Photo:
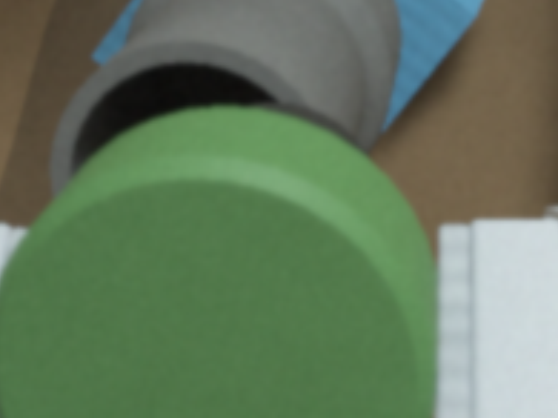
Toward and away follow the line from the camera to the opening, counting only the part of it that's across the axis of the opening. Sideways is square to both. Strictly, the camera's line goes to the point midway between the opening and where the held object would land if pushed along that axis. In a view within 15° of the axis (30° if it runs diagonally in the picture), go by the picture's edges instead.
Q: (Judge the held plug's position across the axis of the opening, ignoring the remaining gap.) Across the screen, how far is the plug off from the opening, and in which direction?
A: 6.5 mm to the right
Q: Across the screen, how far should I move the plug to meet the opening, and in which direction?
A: 6.5 mm to the left
